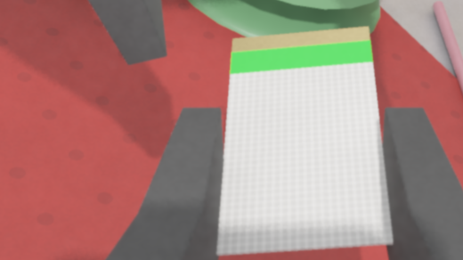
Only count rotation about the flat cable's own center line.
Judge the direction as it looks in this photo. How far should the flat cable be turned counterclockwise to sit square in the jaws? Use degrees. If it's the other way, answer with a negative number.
-7

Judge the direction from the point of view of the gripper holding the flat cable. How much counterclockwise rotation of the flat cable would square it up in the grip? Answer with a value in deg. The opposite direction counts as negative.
-7

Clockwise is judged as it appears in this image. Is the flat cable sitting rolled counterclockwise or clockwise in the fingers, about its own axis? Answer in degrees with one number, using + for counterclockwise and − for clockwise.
7

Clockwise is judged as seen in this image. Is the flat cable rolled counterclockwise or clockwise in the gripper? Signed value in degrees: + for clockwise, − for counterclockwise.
-7
